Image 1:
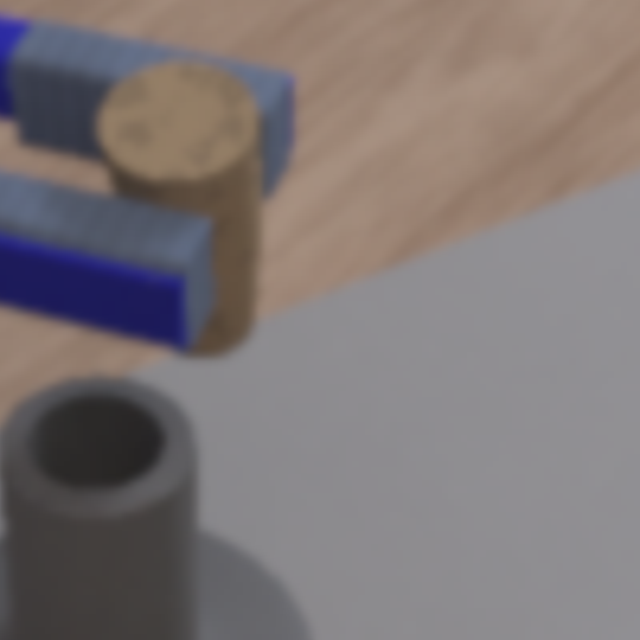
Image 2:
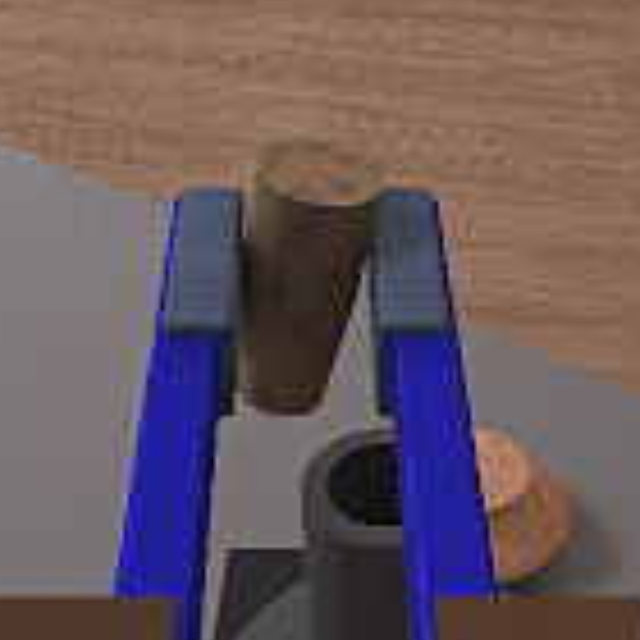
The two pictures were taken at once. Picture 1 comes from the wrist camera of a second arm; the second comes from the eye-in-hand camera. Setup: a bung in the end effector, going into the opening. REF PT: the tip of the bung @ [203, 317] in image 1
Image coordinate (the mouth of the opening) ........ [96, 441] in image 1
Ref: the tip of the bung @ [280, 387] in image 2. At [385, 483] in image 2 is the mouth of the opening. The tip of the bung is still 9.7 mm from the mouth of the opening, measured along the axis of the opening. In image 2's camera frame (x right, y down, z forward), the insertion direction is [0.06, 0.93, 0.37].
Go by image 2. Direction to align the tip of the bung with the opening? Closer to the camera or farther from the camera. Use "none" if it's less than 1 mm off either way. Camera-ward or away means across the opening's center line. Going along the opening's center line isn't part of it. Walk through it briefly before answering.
Image 2: tip at [280, 387], opening at [385, 483]
Image 1: tip at [203, 317], opening at [96, 441]
Let g be the gap along the axis, d the offset away from image 2's camera, and s the offset to the right in image 2
s ≈ -12.6 mm
In image 2 it looks 12.2 mm out along the axis: 0.75 g + 0.66 d + 0.03 s = 12.2
In image 1 it looks 12.1 mm across the axis (right is positive): 0.92 d - 0.38 s = 12.1
Solving: g = 9.8 mm, d = 7.9 mm
So: closer
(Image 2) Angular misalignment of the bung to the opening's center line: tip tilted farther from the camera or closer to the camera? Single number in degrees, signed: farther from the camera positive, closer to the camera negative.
0
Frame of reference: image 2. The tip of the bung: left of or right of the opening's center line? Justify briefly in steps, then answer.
Tip at [280, 387], opening at [385, 483]
Gap along the axis ≈ 9.7 mm
Pushed straight in, it lands at [285, 447]
Its miss has a component of 97.1 px left
Scale that way ≈ 7.72 px/mm
Offset = 97.1 / 7.72 = 12.6 mm
So: left
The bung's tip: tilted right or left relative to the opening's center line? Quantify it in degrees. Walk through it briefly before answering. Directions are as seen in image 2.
Tip at [280, 387]
30 mm back along its center line: [316, 188]
If it were straight, that would be at [264, 186]
The difference has a component of 52.6 px right
At about 8.2 px/mm, that's 52.6 / 8.2 = 6.4 mm
Its rear end leans asin(6.4 / 30) = 12° that way, so its tip points left
So: left, 12°
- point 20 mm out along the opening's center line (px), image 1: [90, 302]
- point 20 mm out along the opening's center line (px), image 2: [378, 353]
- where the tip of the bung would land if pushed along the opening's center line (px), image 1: [203, 382]
